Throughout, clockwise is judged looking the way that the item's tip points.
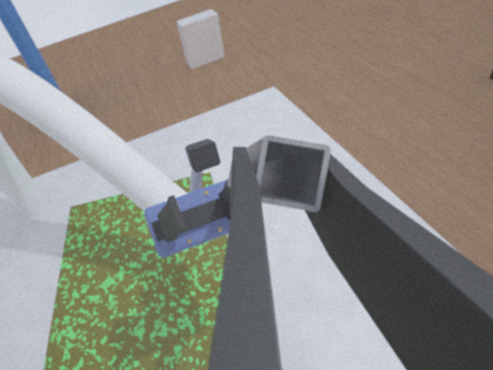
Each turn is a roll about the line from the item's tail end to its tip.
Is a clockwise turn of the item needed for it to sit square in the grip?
no
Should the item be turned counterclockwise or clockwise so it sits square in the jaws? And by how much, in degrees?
counterclockwise, 10°
